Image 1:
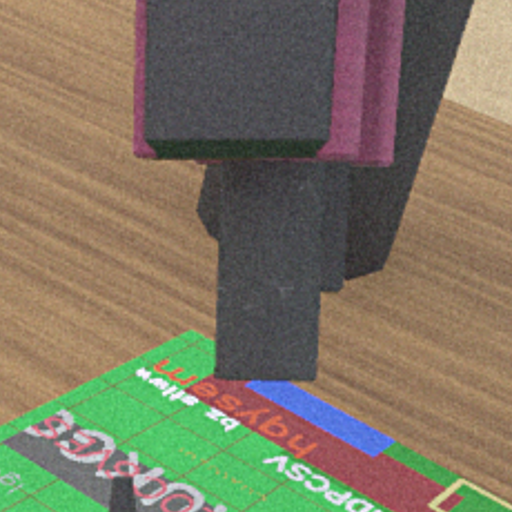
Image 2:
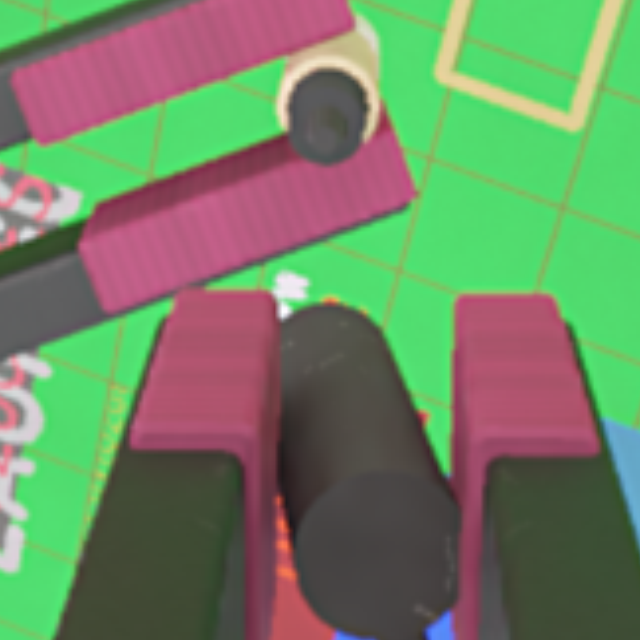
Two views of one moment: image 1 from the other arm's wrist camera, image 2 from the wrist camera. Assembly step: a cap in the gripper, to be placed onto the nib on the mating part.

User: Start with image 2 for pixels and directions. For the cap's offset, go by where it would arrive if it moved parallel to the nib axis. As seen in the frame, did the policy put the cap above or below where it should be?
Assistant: Below
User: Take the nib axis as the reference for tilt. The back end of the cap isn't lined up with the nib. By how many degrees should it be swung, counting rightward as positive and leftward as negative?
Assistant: -6°
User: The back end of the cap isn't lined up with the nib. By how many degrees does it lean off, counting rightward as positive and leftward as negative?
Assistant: +6°
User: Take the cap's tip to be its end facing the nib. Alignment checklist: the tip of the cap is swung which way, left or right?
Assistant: left
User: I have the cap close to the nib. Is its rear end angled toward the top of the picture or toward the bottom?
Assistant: Top
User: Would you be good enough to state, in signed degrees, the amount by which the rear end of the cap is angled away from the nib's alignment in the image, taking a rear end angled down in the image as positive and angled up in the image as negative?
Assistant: -2°
